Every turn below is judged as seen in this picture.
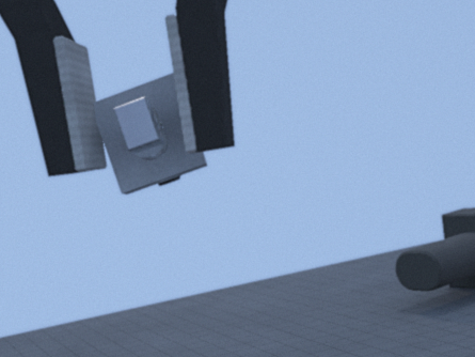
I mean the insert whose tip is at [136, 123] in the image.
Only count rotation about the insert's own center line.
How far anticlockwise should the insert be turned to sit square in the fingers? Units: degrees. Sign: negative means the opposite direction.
-11
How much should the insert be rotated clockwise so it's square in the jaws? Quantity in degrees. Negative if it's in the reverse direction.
11
